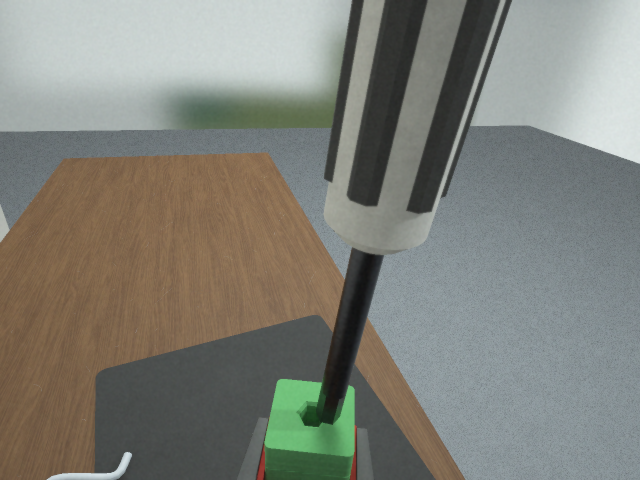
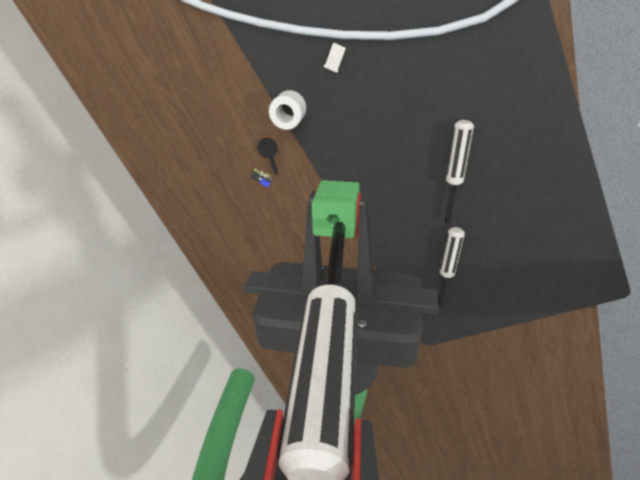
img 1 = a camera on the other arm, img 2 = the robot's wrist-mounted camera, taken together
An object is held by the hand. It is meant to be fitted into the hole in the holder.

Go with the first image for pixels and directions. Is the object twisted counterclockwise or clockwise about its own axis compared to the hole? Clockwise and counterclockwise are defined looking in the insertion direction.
Clockwise
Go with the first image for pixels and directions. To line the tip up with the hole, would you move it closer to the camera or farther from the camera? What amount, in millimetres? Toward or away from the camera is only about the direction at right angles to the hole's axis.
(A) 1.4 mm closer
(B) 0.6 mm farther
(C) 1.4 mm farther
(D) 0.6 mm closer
C
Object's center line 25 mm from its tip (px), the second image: (336, 255)
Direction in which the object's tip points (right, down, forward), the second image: [0.10, -0.57, 0.81]
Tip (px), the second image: (339, 225)
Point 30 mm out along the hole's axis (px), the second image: (322, 255)
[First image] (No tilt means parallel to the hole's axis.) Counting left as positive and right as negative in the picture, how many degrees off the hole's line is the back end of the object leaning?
-5°
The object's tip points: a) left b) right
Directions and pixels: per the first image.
a
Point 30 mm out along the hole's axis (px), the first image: (319, 325)
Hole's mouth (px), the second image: (332, 220)
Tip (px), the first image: (327, 414)
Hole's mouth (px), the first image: (312, 414)
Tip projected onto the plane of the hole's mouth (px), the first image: (326, 420)
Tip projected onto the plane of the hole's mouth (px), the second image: (340, 223)
